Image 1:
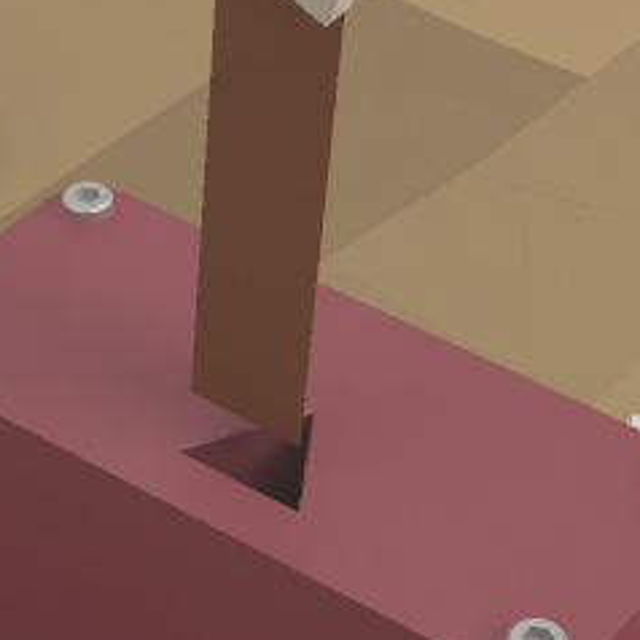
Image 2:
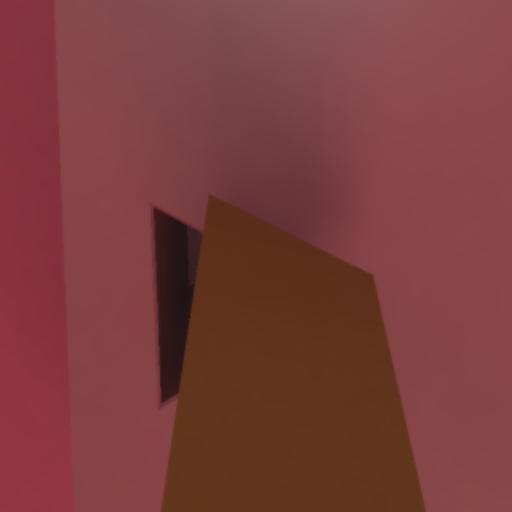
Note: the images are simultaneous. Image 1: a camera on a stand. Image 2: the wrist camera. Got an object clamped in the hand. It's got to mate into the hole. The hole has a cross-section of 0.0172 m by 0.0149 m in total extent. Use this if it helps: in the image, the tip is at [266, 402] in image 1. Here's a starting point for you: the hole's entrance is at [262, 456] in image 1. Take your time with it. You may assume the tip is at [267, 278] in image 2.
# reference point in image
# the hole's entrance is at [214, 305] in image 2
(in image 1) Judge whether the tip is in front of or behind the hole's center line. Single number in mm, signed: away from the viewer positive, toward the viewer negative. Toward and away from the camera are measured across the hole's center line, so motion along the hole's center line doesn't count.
6
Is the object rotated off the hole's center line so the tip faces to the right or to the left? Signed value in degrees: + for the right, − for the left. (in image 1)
-2.6
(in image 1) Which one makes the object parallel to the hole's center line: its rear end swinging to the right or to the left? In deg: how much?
Left, 2.6 degrees
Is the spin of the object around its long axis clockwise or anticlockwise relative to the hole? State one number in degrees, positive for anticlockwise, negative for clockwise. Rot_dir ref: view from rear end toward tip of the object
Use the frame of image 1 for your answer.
1.6
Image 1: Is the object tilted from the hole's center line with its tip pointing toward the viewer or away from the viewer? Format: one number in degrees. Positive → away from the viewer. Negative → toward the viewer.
0.9
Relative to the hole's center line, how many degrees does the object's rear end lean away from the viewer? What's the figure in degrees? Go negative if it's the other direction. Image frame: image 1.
-0.9
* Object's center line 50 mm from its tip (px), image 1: [299, 35]
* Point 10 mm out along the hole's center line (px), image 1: [264, 390]
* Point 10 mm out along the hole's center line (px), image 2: [207, 340]
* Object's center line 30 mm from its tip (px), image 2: [267, 424]
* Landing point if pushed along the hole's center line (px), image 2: [268, 268]
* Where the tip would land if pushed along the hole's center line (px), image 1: [265, 424]
